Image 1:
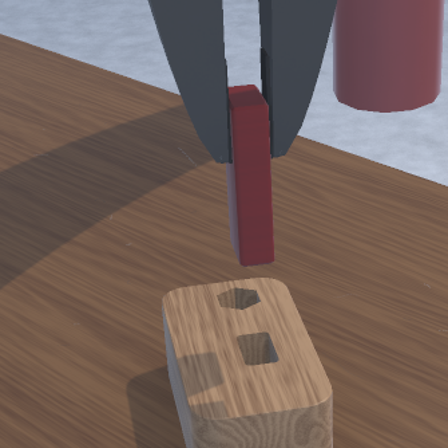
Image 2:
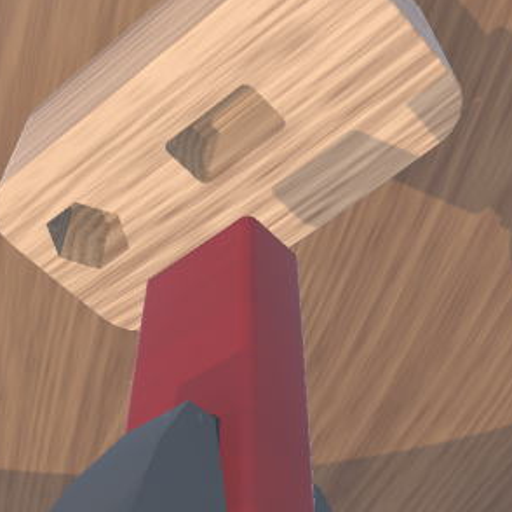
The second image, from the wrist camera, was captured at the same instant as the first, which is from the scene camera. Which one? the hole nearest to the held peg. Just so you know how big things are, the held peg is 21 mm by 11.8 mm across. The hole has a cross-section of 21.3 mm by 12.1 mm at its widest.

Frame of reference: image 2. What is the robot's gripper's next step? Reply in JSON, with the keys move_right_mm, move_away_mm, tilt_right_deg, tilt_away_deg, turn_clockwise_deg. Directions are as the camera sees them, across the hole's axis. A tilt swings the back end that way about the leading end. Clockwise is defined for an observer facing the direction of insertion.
{"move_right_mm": -0.1, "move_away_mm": 0.0, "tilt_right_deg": 0, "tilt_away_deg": 0, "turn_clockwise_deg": 0}
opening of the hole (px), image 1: [257, 348]
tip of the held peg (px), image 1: [252, 252]
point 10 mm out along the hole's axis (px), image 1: [256, 324]
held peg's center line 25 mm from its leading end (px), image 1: [248, 183]
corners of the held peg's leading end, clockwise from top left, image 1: [233, 242], [261, 238], [272, 263], [243, 267]
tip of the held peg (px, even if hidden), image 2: [221, 268]
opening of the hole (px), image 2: [224, 135]
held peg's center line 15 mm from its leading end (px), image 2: [218, 341]
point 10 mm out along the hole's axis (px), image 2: [223, 165]
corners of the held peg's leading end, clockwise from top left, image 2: [151, 280], [248, 215], [292, 255], [196, 316]
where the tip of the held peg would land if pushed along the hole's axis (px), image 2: [225, 135]
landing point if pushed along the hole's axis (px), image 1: [257, 348]
